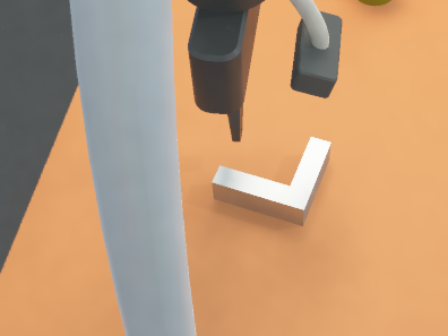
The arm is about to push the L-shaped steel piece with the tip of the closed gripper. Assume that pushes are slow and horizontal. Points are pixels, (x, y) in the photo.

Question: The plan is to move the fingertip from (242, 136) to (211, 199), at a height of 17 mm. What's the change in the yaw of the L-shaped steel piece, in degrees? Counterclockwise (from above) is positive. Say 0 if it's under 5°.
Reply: 30

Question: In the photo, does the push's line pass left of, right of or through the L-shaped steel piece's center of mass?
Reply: Left of it

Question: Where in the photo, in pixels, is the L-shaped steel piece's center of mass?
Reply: (281, 186)

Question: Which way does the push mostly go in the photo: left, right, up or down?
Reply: down
